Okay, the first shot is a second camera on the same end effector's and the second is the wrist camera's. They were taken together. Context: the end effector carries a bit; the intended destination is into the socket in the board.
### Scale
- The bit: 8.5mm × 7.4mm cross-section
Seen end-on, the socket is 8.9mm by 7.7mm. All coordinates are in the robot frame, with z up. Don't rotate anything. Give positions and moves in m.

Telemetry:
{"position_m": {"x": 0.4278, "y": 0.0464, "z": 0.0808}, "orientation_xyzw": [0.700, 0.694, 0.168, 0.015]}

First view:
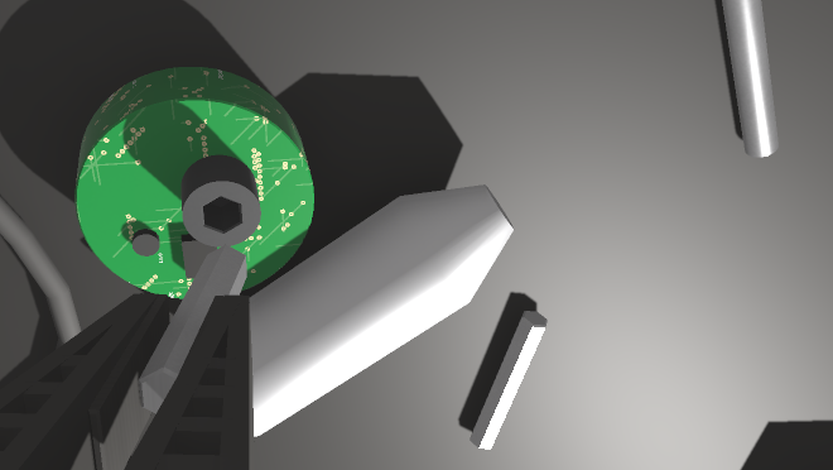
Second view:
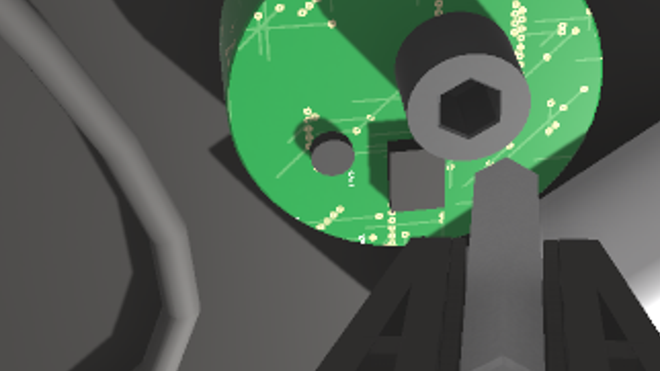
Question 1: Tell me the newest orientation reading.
[0.700, 0.694, 0.168, 0.015]
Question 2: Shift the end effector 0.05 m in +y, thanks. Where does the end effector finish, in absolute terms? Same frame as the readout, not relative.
{"x": 0.4278, "y": 0.0964, "z": 0.0808}
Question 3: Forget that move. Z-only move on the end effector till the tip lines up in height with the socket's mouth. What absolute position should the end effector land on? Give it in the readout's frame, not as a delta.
{"x": 0.4278, "y": 0.0464, "z": 0.0574}
